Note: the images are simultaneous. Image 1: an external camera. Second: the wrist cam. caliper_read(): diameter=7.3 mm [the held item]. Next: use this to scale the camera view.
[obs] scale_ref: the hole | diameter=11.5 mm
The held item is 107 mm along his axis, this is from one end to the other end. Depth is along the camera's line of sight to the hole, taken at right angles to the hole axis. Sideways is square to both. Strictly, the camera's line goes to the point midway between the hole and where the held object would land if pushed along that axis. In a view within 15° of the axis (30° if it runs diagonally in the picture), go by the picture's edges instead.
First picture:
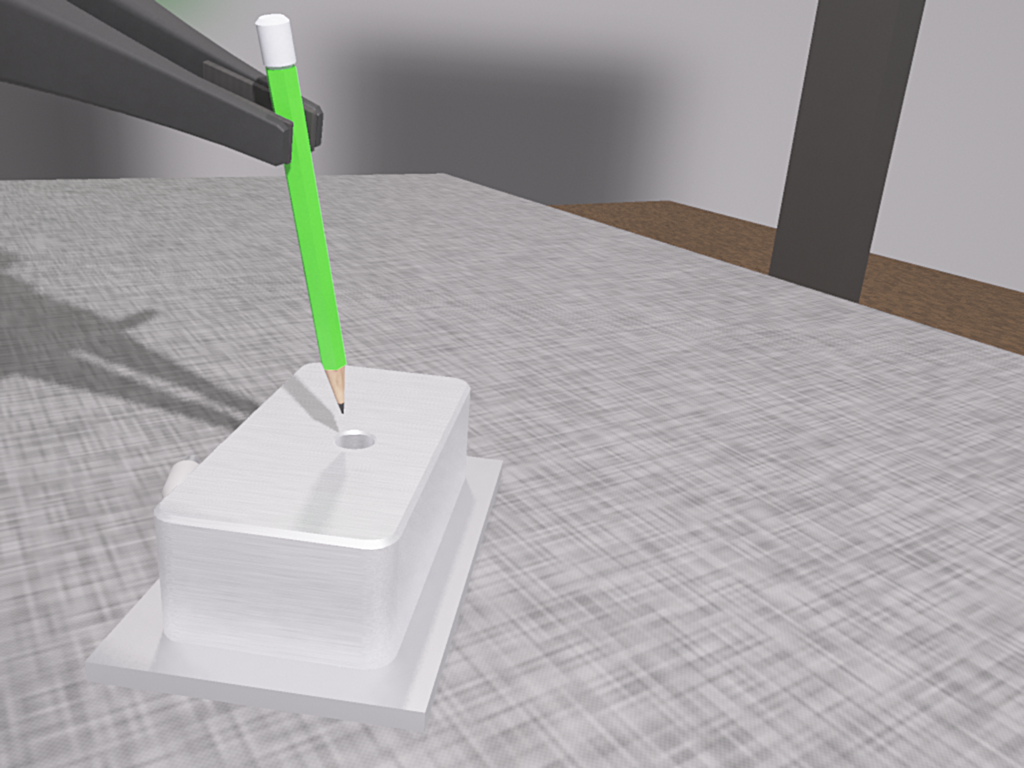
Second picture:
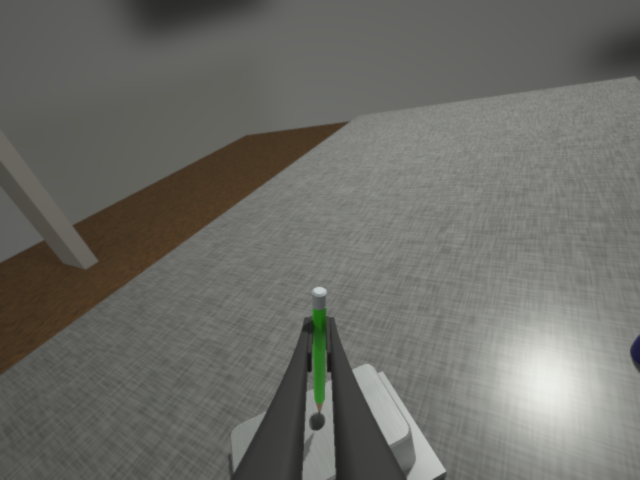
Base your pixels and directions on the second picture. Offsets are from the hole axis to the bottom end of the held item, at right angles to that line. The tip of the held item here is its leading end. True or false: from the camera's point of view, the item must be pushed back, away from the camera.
True
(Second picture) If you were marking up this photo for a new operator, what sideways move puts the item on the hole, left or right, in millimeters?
Left, 4 mm
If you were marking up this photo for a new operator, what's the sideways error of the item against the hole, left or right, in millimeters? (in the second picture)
Right, 4 mm
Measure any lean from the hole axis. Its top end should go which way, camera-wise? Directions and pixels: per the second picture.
Away from the camera.
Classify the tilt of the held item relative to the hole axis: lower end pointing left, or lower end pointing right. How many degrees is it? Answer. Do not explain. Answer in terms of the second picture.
left, 12.8°
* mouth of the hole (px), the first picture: (354, 439)
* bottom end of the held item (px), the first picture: (342, 413)
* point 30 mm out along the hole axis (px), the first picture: (355, 343)
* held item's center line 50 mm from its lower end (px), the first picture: (314, 253)
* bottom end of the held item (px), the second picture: (319, 413)
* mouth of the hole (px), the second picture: (316, 421)
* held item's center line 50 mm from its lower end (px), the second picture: (319, 365)
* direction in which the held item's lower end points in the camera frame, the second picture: [0.00, 0.85, 0.52]
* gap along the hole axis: 10 mm
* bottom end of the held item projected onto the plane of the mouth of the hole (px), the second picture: (322, 421)
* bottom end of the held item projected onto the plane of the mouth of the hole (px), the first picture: (342, 444)
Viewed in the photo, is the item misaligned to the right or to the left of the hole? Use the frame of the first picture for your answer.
Left
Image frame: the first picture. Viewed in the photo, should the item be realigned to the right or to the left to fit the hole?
Right
